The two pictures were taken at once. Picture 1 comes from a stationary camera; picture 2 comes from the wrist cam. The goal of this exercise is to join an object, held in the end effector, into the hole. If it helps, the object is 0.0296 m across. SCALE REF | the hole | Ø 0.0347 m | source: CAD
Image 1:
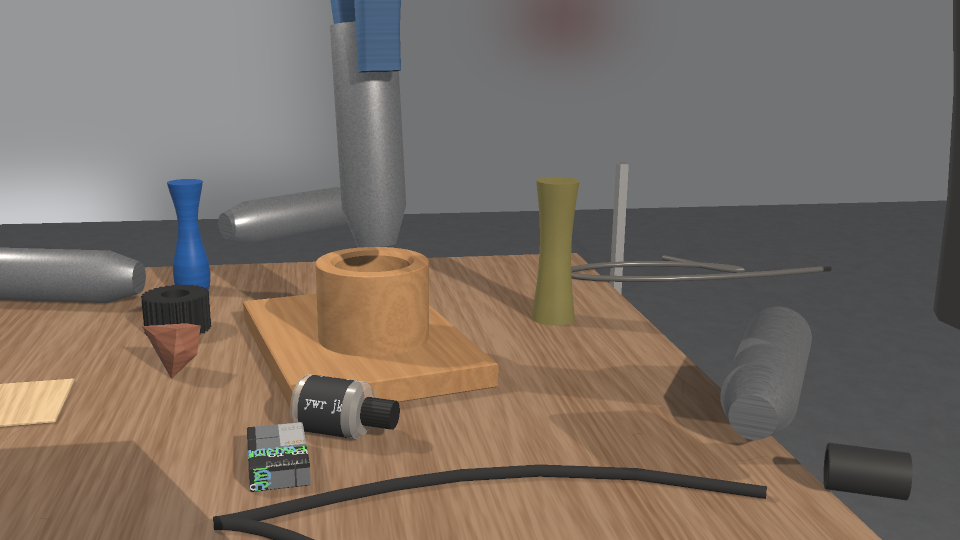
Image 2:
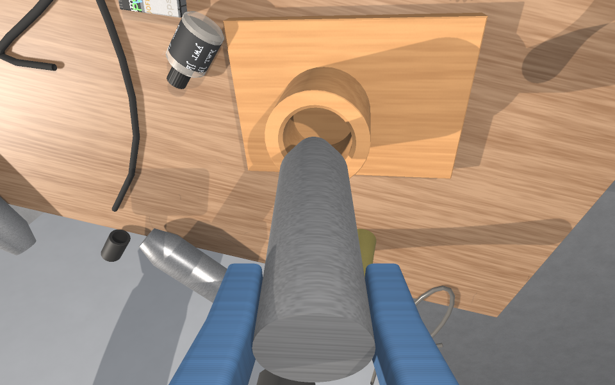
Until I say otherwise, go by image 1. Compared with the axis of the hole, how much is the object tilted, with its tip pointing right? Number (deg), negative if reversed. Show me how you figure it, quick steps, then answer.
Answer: Tip at (376, 244)
50 mm back along its center line: (369, 135)
If it were straight, that would be at (374, 136)
The difference has a component of 4.6 px left
At about 2.23 px/mm, that's 4.6 / 2.23 = 2.1 mm
Its back end leans asin(2.1 / 50) = 2° that way, so its tip points right
Answer: 2
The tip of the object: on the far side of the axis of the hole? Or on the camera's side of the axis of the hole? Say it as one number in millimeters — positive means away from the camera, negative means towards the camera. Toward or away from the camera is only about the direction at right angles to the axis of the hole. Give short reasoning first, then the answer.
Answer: Image 1: tip at (376, 244), hole at (372, 260)
Image 2: tip at (313, 154), hole at (316, 142)
Let g be the gap along the axis, d the offset away from image 1's camera, and s the offset to the right in image 1
s ≈ 2.0 mm
In image 1 it looks 7.5 mm out along the axis: 0.96 g + 0.26 d = 7.5
In image 2 it looks 0.1 mm across the axis (right is positive): 1.0 d - 0.01 s = 0.1
Solving: g = 7.8 mm, d = 0.1 mm
Answer: 0.1
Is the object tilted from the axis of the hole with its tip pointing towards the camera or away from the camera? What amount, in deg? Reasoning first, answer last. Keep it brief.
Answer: If it were straight, the object would be seen about 76° from end-on
It's seen about 83° from end-on
Its back end leans 83 - 76 = 7° away from the camera, so its tip points towards the camera
Answer: Towards, 7°
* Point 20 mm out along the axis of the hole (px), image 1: (371, 218)
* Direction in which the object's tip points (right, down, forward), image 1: [0.04, 0.99, 0.15]
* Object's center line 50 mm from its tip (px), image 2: (313, 221)
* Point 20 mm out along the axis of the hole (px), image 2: (310, 163)
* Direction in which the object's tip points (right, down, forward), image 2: [0.00, -0.57, 0.82]
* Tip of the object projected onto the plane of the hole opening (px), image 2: (315, 146)
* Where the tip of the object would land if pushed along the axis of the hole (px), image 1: (376, 260)
